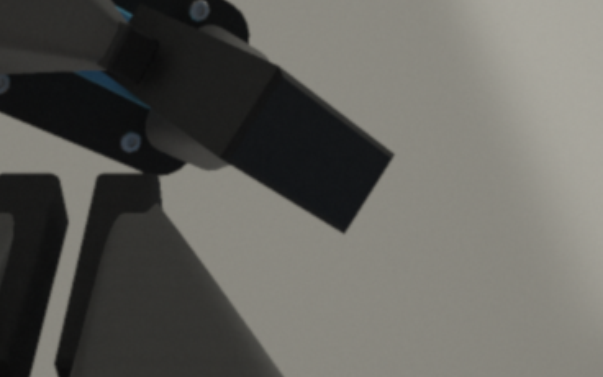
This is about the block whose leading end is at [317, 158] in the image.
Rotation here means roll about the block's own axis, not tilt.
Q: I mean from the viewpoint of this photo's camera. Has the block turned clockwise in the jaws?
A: yes

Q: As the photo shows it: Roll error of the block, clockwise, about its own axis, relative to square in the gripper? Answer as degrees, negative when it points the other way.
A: +5.2

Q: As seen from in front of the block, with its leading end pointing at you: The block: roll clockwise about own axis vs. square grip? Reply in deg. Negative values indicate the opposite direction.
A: +5.2

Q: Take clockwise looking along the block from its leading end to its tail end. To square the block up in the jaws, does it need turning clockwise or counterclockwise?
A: counterclockwise
